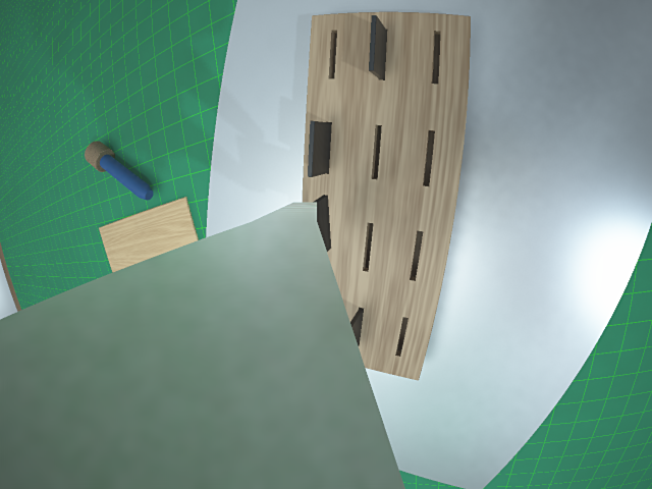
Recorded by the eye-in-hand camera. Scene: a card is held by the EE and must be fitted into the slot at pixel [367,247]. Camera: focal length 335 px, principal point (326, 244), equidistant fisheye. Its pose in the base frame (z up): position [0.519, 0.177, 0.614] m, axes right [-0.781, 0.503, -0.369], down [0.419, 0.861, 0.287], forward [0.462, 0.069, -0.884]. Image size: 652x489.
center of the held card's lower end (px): (327, 221)
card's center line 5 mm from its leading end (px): (322, 226)
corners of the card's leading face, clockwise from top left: (323, 194), (328, 194), (331, 247), (327, 247)
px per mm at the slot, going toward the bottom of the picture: 2.0
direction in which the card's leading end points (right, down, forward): [0.41, -0.41, 0.81]
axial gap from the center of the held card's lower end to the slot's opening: 21 mm
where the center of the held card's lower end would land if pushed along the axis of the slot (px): (343, 212)
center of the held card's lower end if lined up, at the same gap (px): (355, 262)
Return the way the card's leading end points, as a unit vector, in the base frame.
[-0.12, -0.09, -0.99]
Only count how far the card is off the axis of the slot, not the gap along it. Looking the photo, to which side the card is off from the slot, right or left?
Left
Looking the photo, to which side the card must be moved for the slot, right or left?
Right
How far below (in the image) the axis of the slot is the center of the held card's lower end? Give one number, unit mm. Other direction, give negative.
-16
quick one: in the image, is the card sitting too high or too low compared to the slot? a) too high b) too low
a
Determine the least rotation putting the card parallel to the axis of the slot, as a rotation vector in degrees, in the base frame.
[5, -7, 0]
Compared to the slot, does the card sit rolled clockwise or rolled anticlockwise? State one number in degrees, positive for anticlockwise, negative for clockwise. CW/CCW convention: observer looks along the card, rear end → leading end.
4
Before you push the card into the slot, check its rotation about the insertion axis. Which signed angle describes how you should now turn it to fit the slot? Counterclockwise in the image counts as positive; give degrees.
-4°
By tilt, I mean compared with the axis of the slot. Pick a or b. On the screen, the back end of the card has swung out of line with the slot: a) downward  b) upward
a
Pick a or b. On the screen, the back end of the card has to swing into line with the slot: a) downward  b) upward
b
